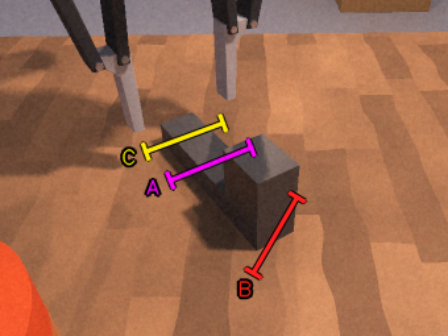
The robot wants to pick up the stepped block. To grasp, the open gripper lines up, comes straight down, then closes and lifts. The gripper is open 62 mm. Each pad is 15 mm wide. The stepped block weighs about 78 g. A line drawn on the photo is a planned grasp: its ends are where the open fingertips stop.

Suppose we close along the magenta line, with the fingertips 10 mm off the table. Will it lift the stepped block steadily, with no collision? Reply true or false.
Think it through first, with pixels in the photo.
Open fingertips: (170, 180) and (251, 147)
Way in: clear.
The fingers overlap it by 7 mm from their tips.
Width at the pads: 26 mm
Once gripped, the pads press on it head-on.
Weight: about 78 g
Center of mass: (232, 175), 25 mm horizontally from the middle of where it's gripped
The pads can hold that.
Answer: true
